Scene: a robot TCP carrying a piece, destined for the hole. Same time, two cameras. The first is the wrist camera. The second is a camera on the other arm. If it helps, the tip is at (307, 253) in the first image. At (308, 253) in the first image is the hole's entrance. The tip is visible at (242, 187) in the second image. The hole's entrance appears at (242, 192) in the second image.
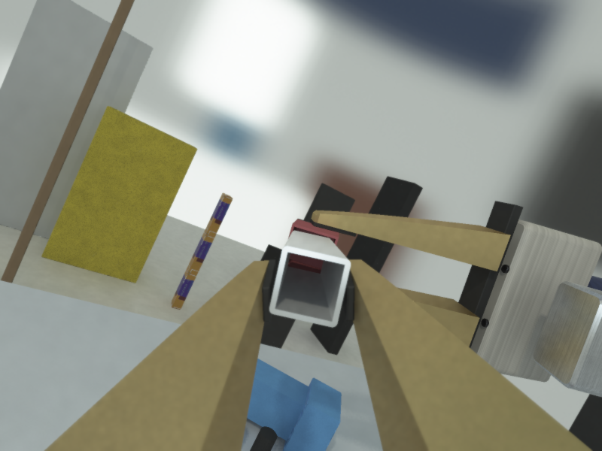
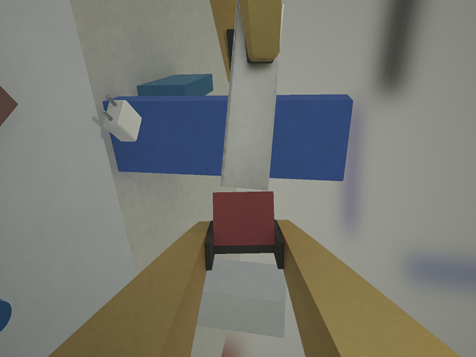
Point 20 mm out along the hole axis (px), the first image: (304, 262)
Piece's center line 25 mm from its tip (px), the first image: (308, 260)
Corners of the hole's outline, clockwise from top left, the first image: (294, 226), (335, 239), (323, 279), (282, 266)
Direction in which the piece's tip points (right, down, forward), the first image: [0.01, -0.03, 1.00]
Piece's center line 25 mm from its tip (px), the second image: (247, 131)
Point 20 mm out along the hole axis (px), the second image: (241, 147)
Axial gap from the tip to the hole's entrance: 2 mm
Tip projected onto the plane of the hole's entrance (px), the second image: (243, 192)
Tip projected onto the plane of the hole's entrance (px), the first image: (308, 252)
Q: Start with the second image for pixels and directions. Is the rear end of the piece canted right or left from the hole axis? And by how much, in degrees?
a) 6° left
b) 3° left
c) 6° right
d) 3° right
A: c
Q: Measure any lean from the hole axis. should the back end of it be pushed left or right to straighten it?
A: left
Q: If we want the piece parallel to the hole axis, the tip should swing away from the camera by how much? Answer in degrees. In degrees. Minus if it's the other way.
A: -4
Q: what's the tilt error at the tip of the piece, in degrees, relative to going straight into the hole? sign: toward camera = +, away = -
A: -4°
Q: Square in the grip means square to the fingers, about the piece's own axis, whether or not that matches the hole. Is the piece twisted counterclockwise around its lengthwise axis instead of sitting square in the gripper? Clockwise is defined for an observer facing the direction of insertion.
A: No
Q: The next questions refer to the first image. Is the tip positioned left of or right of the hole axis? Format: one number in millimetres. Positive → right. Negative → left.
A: 0
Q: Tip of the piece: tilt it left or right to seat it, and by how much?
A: Right by 6°
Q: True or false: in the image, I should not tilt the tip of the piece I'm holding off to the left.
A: True
